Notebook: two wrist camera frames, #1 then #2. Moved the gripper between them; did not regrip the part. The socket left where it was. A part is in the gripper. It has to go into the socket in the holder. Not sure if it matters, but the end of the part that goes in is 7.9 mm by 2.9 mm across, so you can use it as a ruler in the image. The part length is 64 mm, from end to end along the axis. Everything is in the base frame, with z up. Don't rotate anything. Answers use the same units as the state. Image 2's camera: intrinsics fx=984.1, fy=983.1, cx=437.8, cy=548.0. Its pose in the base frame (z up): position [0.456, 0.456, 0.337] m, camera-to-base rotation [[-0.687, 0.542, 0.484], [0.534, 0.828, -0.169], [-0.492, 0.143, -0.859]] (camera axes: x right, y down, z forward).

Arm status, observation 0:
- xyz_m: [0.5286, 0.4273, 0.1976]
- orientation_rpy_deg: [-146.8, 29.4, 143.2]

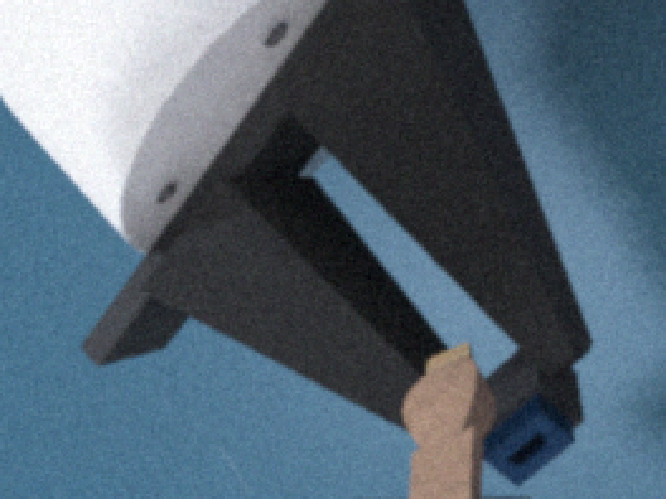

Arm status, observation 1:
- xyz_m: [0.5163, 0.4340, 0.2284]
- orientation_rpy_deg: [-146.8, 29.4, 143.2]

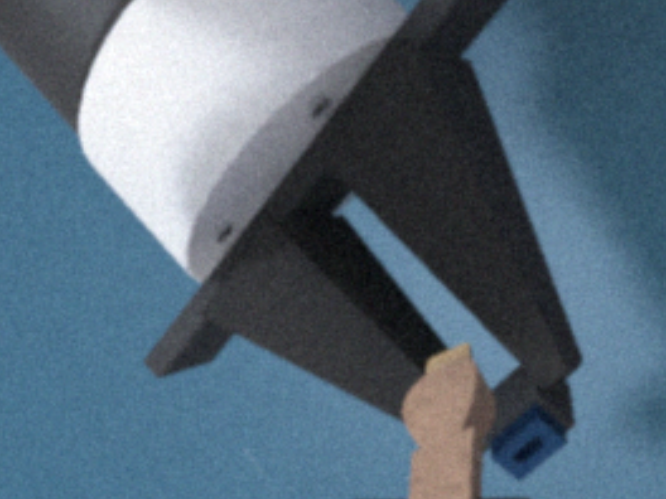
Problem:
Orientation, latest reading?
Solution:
[-146.8, 29.4, 143.2]

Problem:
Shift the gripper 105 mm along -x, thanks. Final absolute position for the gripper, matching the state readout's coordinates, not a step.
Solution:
[0.4113, 0.4340, 0.2284]

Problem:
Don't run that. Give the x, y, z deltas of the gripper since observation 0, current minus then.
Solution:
[-0.0123, 0.0067, 0.0308]
